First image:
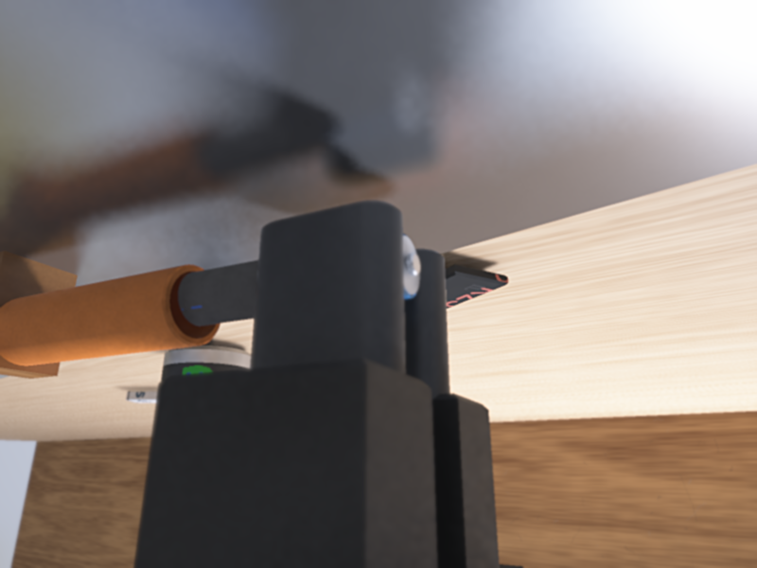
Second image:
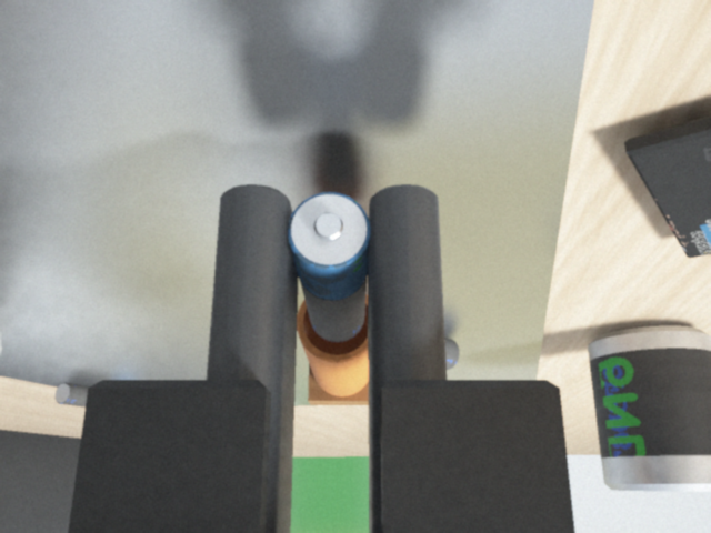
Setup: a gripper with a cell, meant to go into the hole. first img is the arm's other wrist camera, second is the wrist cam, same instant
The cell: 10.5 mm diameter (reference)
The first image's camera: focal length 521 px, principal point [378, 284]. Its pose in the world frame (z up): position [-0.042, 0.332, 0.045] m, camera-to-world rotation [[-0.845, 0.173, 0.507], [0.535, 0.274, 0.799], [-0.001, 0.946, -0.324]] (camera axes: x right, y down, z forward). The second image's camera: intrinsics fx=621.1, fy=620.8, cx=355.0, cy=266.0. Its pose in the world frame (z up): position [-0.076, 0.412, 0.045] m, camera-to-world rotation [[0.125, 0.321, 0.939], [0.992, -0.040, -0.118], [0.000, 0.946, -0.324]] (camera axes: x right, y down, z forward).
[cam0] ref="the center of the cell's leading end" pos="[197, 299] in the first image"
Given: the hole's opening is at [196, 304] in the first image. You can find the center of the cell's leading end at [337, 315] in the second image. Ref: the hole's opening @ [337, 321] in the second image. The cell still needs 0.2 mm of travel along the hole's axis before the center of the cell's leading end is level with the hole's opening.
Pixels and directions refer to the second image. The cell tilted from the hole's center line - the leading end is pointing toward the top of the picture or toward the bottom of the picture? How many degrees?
0 deg
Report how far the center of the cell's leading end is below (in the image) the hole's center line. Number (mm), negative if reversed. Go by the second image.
-1
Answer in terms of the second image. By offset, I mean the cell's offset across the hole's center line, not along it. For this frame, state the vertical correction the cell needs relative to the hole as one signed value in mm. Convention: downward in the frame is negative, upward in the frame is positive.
-1 mm
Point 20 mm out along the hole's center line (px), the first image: [282, 291]
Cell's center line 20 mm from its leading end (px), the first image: [283, 285]
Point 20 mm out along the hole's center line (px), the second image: [334, 291]
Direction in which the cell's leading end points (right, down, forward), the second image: [0.00, 0.32, 0.95]
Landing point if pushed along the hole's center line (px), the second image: [337, 315]
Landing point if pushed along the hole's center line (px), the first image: [196, 299]
